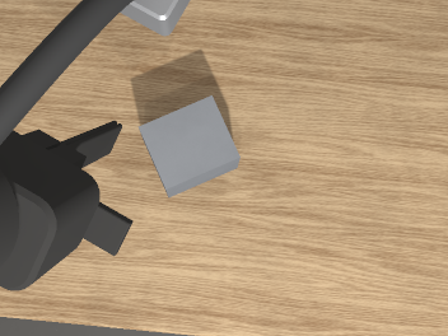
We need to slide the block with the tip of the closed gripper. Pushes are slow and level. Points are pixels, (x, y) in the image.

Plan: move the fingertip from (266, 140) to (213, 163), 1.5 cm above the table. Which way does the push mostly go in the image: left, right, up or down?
left

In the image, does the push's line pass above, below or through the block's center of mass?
Below it

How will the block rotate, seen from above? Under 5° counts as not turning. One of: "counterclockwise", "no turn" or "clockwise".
clockwise
